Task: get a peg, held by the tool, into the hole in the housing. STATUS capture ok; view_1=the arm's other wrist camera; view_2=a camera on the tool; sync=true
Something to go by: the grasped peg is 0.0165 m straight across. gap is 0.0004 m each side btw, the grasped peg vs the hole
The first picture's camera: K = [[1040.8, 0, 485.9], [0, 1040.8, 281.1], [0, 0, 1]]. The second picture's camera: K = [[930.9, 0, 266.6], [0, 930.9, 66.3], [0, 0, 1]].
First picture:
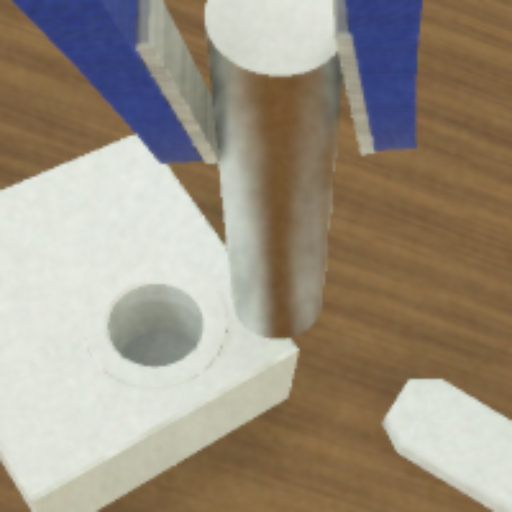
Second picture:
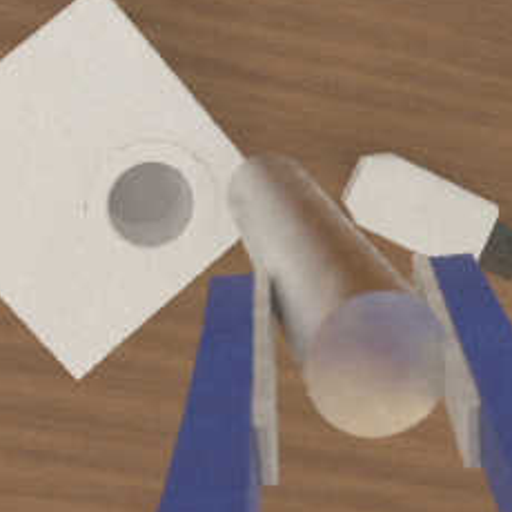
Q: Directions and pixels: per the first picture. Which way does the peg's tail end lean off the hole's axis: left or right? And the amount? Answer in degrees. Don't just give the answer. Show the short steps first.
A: Tip at (278, 298)
50 mm back along its center line: (277, 153)
If it were straight, that would be at (304, 143)
The difference has a component of 26.8 px left
At about 7.07 px/mm, that's 26.8 / 7.07 = 3.8 mm
Its tail end leans asin(3.8 / 50) = 4° that way, so its tip points right
Answer: left, 4°
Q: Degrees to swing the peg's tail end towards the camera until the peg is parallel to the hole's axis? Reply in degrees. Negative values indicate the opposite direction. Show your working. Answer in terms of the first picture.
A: If it were straight, the peg would be seen about 27° from end-on
It's seen about 24° from end-on
Its tail end leans 27 - 24 = 3° towards the camera, so its tip points away from the camera
Answer: -3
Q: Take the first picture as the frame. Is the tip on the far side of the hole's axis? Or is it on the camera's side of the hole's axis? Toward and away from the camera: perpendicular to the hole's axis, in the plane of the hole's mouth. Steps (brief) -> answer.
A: The first picture: tip at (278, 298), hole at (156, 323)
The second picture: tip at (268, 194), hole at (151, 205)
Let g be the gap along the axis, d the offset away from the first picture's camera, and s the offset to the right in the first picture
s ≈ 21.8 mm
In the first picture it looks 3.3 mm out along the axis: 0.43 g + 0.9 d - 0.11 s = 3.3
In the second picture it looks 8.8 mm out along the axis: 0.22 g - 0.91 d + 0.35 s = 8.8
Solving: g = 10.6 mm, d = 1.3 mm
Answer: far side
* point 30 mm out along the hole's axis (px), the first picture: (152, 245)
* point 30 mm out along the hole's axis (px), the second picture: (169, 239)
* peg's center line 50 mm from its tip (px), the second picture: (322, 277)
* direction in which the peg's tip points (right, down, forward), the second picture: [-0.15, -0.10, 0.98]
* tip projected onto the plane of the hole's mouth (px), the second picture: (257, 185)
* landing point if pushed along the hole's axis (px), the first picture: (273, 322)
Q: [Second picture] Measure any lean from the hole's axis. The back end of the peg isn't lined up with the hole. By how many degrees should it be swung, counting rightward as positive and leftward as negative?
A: +4°
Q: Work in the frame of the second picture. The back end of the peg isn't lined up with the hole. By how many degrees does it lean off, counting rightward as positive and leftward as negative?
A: -4°
